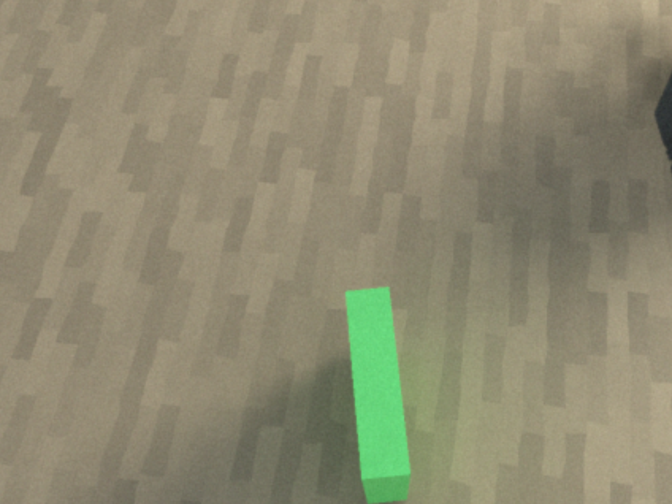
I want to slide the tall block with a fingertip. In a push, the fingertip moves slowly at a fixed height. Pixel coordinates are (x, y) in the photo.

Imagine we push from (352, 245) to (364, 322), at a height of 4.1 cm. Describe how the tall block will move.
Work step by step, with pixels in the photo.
In the photo, it goes mostly down.
The center of mass is at (377, 401). Projected to the push's height, it's at (377, 394).
The push's line passes through the center of mass.
Pushing down, through the center of mass, slides it with almost no turn.
Answer: It slides along with almost no turn.
